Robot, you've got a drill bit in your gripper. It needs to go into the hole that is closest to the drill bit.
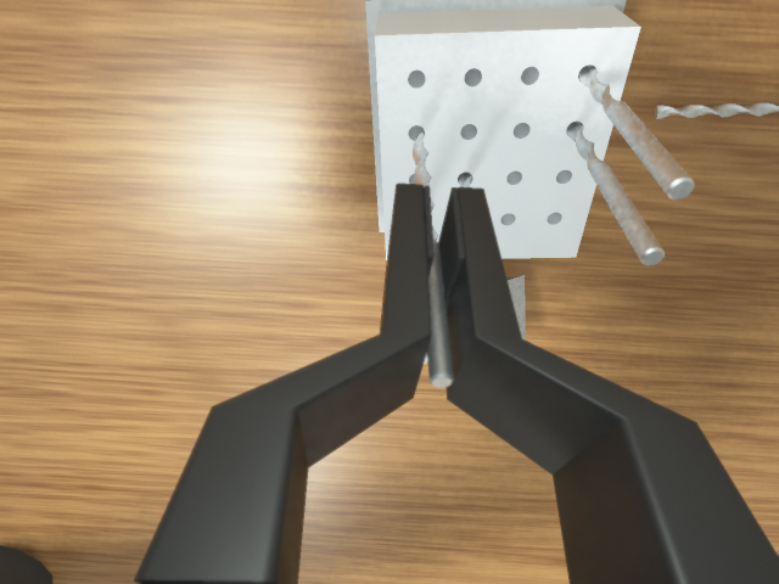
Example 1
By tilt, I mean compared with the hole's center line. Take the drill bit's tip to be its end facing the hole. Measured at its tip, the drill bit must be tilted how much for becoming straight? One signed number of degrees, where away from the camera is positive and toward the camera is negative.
+7°
